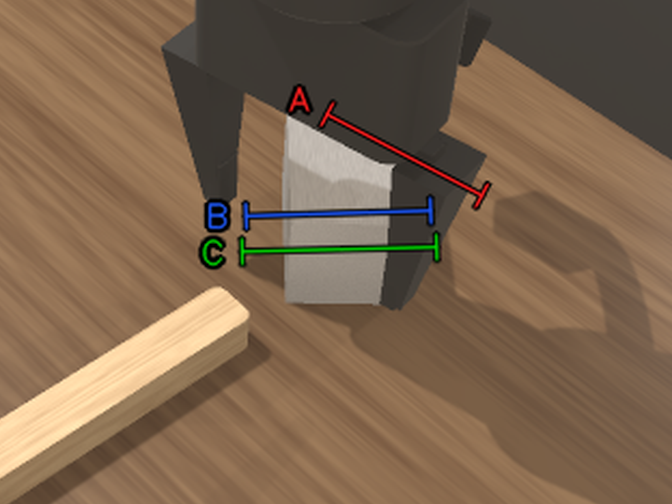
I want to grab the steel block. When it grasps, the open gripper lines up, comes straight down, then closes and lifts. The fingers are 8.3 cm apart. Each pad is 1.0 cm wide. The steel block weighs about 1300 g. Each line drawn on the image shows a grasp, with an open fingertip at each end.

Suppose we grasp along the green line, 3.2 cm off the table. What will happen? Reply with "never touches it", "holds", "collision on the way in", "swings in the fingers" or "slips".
swings in the fingers
